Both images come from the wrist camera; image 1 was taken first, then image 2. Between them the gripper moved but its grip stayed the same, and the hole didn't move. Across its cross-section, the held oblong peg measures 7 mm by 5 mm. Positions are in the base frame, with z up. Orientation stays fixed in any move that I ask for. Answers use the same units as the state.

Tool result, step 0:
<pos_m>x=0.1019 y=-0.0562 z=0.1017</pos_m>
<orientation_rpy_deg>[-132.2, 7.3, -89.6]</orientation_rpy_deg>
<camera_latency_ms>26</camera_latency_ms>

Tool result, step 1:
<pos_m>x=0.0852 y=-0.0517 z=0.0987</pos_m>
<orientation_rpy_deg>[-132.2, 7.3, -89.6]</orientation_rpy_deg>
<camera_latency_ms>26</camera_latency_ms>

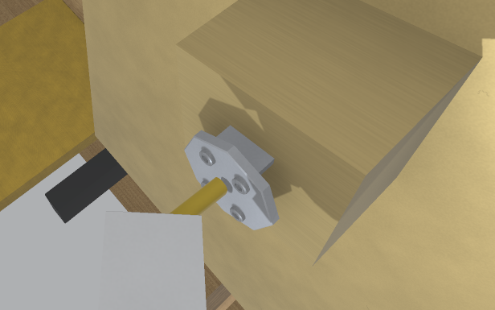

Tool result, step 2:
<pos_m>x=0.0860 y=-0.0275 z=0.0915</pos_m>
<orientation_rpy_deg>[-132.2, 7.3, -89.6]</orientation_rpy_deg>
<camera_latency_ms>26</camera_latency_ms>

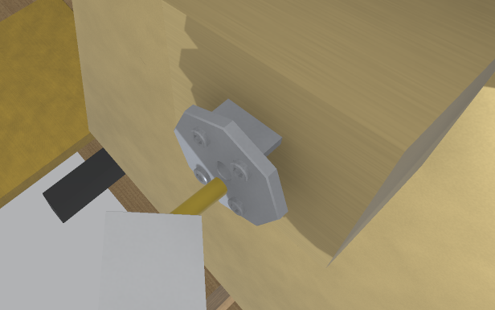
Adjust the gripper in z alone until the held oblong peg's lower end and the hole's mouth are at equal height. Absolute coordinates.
x=0.0860 y=-0.0275 z=0.0890
